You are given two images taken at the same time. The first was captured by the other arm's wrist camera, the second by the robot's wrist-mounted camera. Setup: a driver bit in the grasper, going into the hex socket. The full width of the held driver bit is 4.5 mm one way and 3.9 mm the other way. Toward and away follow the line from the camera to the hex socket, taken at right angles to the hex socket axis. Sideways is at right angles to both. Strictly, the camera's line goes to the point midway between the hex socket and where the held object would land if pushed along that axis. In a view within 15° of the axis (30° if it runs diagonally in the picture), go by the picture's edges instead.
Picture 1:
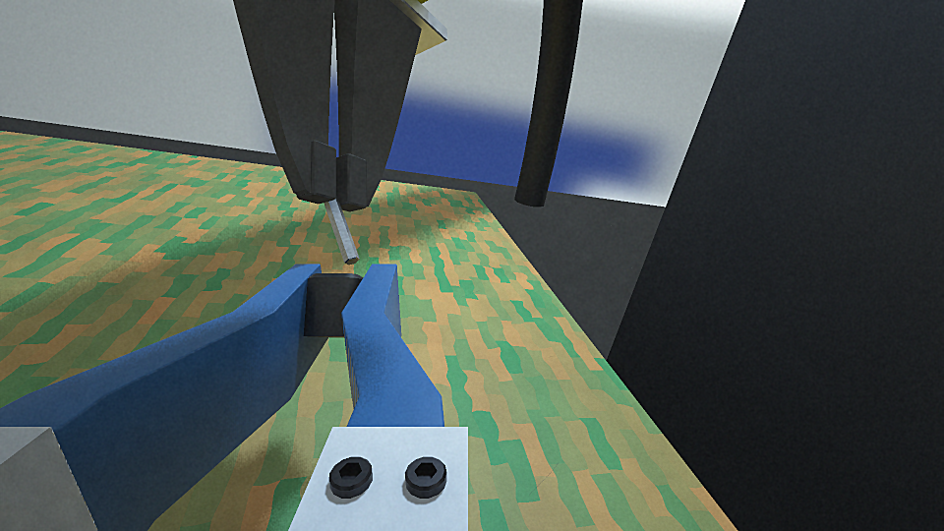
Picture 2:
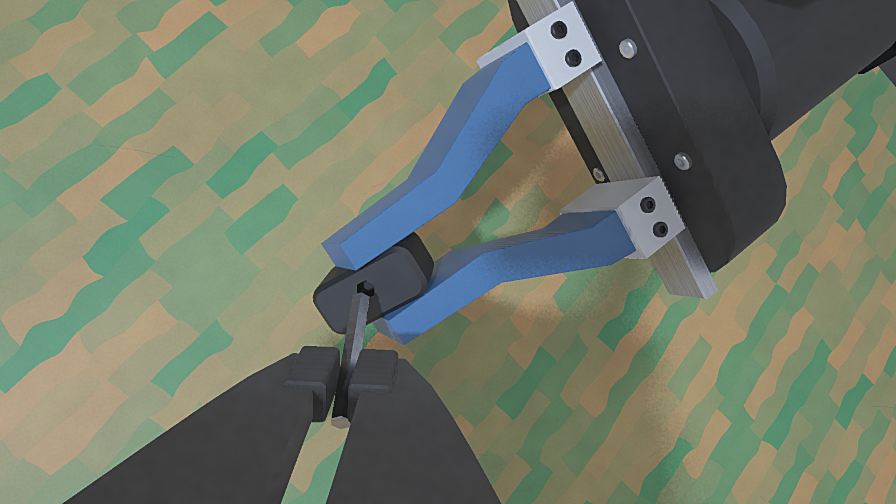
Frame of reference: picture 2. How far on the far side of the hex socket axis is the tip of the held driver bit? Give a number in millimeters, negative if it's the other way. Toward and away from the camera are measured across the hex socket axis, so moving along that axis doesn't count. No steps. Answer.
-0.1

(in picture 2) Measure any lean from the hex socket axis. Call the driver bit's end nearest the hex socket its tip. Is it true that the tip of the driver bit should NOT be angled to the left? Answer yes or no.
yes

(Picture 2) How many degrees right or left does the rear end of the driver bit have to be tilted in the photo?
15° left.

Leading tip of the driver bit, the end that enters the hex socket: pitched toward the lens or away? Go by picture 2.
Toward the lens

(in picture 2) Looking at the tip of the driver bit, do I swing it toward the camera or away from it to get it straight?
Away
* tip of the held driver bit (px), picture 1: x=352, y=261
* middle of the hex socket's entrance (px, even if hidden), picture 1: x=351, y=280
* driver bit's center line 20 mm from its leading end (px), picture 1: x=332, y=205
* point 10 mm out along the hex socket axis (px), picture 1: x=353, y=247
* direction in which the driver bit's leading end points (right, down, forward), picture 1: [0.39, 0.87, -0.31]
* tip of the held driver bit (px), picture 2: x=361, y=298
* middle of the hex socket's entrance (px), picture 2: x=365, y=289
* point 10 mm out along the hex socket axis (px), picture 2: x=356, y=305
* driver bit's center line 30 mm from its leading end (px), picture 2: x=343, y=406
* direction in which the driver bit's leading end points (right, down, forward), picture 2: [0.02, -0.67, 0.74]
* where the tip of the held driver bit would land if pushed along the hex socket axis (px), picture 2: x=365, y=289
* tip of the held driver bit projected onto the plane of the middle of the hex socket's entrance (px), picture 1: x=351, y=280
